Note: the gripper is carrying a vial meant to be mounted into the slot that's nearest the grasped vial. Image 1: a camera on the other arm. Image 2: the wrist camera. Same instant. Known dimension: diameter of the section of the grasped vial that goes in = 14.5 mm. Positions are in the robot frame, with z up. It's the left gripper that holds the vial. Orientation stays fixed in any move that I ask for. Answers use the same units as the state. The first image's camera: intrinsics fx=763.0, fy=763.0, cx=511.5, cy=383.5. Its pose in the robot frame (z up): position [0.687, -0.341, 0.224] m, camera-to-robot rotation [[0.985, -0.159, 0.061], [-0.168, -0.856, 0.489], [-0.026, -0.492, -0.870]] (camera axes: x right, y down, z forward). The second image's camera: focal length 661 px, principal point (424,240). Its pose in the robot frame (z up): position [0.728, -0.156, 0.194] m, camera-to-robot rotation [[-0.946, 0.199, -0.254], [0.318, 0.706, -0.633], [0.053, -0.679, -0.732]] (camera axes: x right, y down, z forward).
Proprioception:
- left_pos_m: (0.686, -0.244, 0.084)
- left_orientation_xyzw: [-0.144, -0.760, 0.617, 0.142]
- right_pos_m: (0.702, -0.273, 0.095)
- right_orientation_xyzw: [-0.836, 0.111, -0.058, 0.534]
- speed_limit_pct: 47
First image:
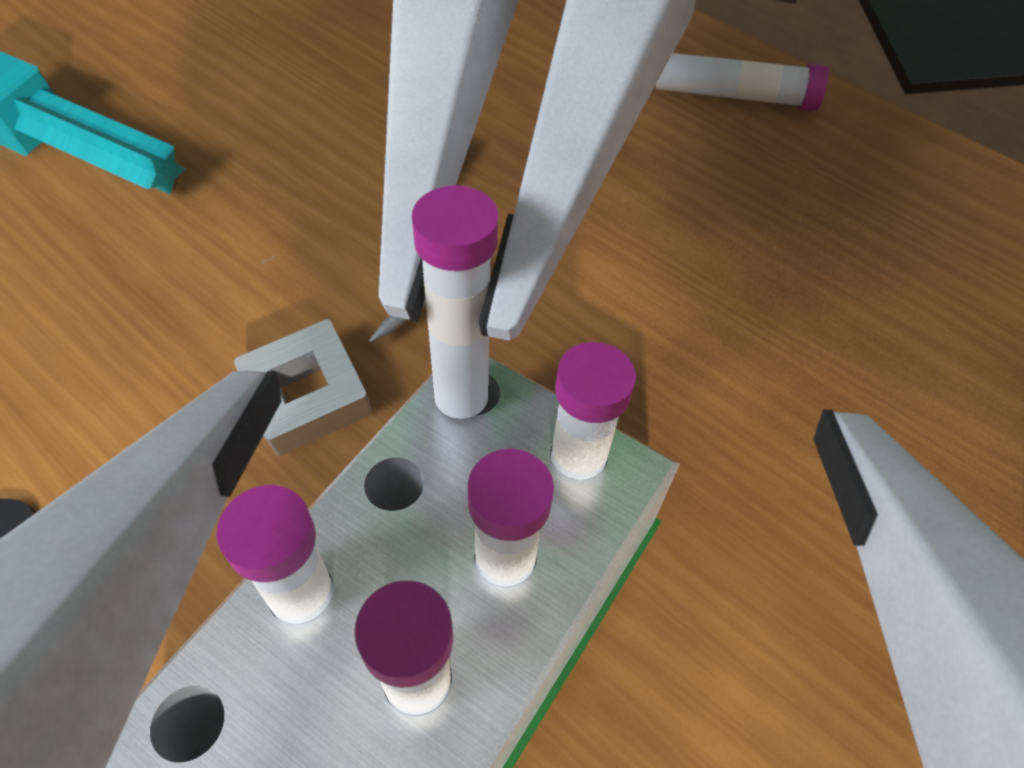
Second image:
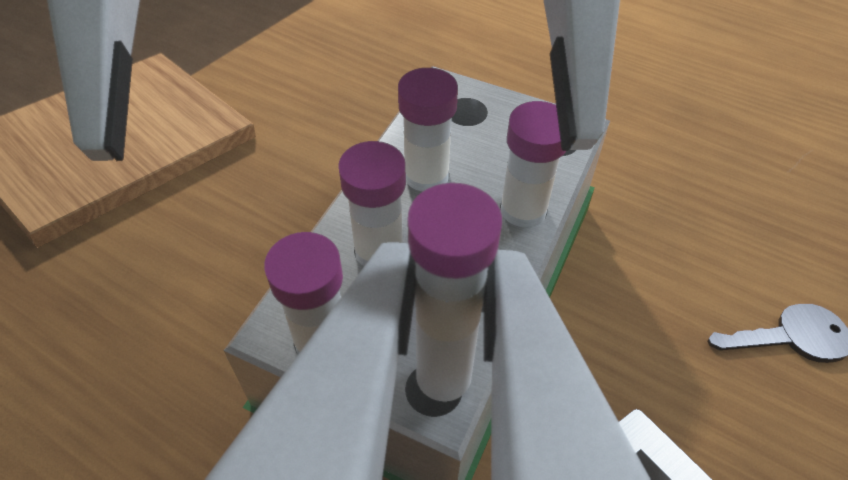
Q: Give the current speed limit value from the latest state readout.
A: 47%

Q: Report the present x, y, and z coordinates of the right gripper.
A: (0.702, -0.273, 0.095)

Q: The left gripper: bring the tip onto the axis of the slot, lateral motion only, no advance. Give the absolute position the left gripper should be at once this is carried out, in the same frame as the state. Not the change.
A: (0.689, -0.242, 0.084)
